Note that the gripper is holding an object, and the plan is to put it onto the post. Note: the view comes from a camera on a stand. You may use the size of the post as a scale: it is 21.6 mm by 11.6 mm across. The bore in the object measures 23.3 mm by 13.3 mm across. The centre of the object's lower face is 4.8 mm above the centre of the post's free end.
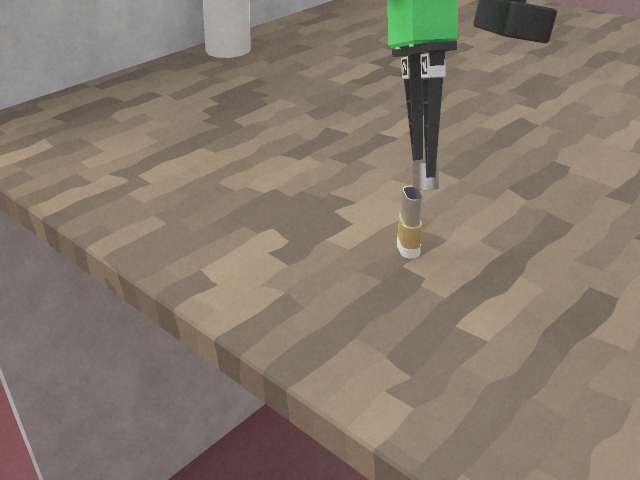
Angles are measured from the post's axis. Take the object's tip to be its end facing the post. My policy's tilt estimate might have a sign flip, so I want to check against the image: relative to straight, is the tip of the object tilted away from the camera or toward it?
The tip is tilted toward the camera.

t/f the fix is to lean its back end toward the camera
true

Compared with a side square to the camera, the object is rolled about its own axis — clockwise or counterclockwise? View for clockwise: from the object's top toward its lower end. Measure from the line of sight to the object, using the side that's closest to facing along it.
Counterclockwise

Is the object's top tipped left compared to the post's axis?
Yes

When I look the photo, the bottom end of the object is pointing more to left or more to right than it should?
right

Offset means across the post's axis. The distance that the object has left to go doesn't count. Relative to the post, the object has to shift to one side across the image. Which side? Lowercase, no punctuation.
left
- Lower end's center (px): (425, 187)
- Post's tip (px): (412, 192)
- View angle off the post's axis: 60 degrees
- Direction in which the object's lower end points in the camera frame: [0.05, 0.97, 0.22]
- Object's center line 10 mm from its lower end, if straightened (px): (426, 175)
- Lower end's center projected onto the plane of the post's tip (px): (425, 193)
